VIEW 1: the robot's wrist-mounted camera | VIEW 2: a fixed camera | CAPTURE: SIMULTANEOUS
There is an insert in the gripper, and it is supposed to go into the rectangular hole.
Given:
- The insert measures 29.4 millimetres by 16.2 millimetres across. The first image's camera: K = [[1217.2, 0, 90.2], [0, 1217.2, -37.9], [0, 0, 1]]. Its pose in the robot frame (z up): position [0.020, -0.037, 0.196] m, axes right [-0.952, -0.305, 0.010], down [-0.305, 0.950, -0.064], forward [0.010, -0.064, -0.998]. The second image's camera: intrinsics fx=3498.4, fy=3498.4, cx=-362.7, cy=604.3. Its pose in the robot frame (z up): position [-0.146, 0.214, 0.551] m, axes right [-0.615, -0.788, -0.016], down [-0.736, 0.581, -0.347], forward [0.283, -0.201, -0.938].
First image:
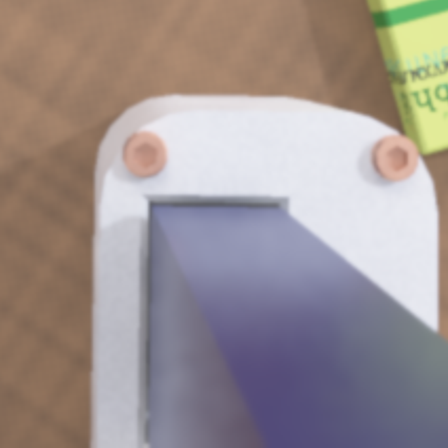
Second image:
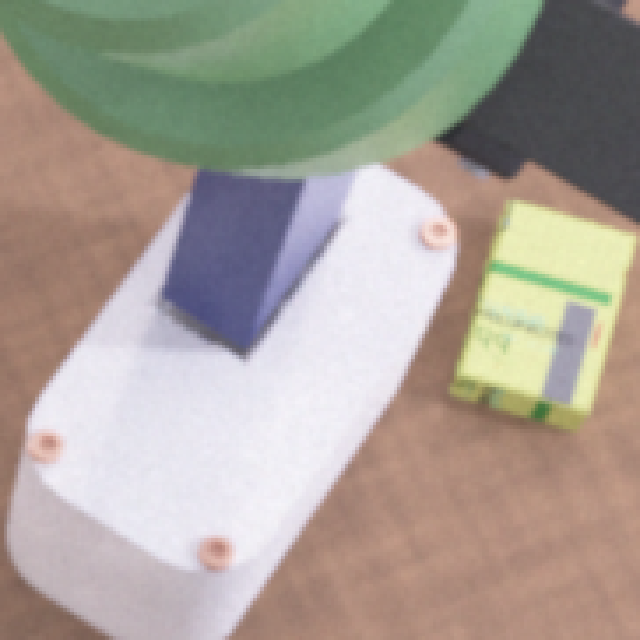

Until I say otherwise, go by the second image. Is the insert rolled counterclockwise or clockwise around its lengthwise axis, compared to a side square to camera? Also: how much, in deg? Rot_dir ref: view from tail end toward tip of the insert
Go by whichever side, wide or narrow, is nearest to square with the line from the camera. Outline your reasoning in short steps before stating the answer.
Across its tip, its midline runs from [213, 235] to [286, 279]
Square to the camera, that would run from [208, 244] to [291, 270]
So it's rolled about 15° clockwise
=> clockwise, 15°

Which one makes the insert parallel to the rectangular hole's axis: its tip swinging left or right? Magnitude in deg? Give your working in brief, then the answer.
Tip at [250, 257]
20 mm back along its center line: [269, 200]
If it were straight, that would be at [269, 200]
The difference has a component of 0.5 px right
At about 6.52 px/mm, that's 0.5 / 6.52 = 0.1 mm
Its tail end leans asin(0.1 / 20) = 0° that way
=> 0°
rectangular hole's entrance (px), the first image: [213, 324]
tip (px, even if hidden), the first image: [214, 326]
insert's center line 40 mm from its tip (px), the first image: [266, 429]
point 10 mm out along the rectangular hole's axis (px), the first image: [223, 344]
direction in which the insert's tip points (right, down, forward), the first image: [-0.01, 0.06, 1.00]
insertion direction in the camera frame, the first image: [-0.01, 0.06, 1.00]
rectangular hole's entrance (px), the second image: [248, 261]
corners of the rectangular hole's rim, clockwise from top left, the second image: [253, 166], [341, 218], [243, 357], [154, 303]
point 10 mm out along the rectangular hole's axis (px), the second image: [258, 233]
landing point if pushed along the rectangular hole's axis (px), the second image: [248, 260]
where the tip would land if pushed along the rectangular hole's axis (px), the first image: [213, 323]

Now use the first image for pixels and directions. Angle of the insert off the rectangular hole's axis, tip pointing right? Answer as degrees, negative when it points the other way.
0

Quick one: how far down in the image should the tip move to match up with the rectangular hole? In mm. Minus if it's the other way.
0.1
